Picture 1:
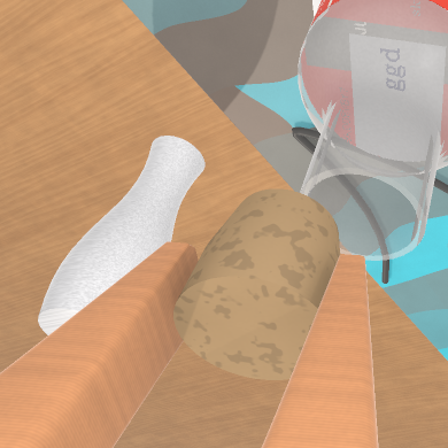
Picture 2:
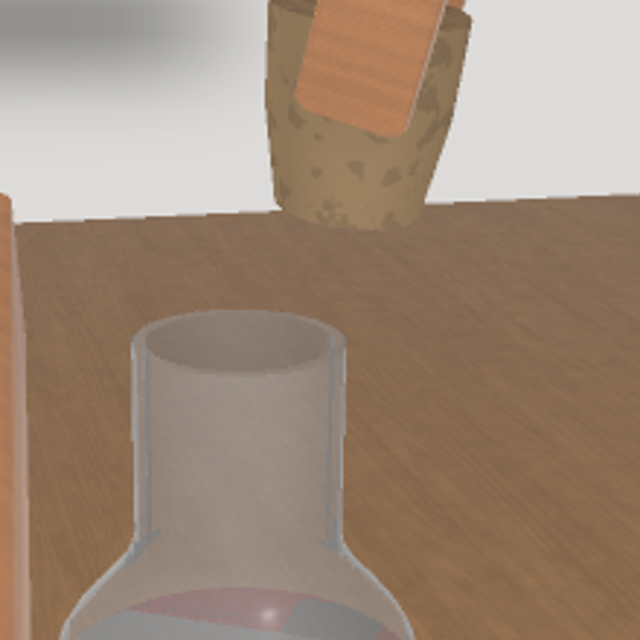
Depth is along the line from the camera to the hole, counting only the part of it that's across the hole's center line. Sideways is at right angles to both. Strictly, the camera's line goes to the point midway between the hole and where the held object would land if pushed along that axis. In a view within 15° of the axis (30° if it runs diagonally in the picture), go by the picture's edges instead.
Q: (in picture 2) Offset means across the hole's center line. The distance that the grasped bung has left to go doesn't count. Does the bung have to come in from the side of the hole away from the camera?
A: Yes
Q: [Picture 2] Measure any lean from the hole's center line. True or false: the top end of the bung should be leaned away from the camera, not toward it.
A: True
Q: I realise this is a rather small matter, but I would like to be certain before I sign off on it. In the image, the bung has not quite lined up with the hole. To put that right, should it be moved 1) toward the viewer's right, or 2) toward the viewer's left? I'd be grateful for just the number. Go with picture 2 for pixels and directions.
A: 2
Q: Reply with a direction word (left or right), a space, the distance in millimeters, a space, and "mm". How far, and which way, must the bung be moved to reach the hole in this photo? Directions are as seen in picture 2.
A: left 14.7 mm
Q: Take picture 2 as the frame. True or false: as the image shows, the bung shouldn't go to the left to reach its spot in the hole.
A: False
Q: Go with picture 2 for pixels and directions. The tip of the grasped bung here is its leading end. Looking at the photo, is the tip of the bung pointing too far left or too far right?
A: It's pointing too far left.
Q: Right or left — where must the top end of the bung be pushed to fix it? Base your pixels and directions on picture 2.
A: It must be pushed to the left.
